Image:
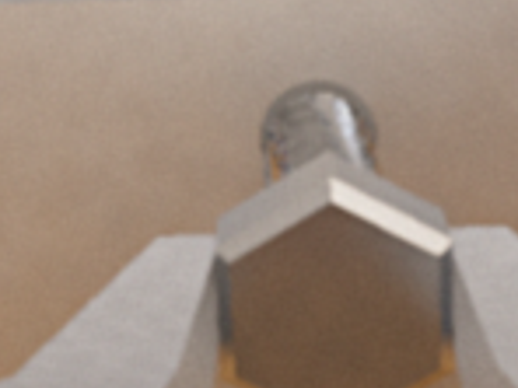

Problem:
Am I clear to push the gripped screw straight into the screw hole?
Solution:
Yes. It's lined up and straight, so guide it straight in.
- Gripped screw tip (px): (318, 143)
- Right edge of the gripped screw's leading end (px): (369, 143)
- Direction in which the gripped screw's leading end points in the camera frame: [0.00, -0.22, 0.98]

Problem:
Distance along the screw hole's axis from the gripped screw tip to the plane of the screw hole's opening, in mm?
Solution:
Can't tell exactly when looking along the axis: about 0 to 7 mm. A look from the side would settle it.
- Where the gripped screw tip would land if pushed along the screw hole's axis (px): (318, 141)
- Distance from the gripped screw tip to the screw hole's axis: 0.4 mm
